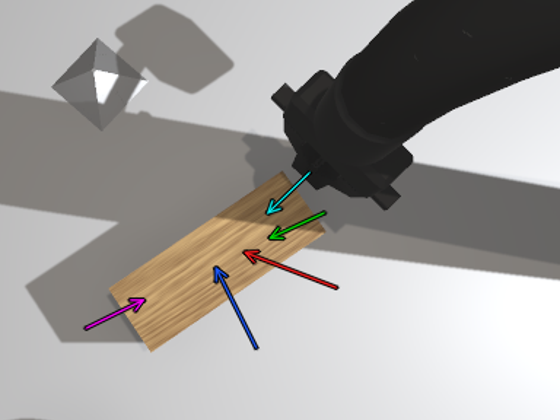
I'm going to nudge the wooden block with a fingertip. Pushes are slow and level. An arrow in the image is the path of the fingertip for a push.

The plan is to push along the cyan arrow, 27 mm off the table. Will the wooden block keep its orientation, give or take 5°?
Yes.
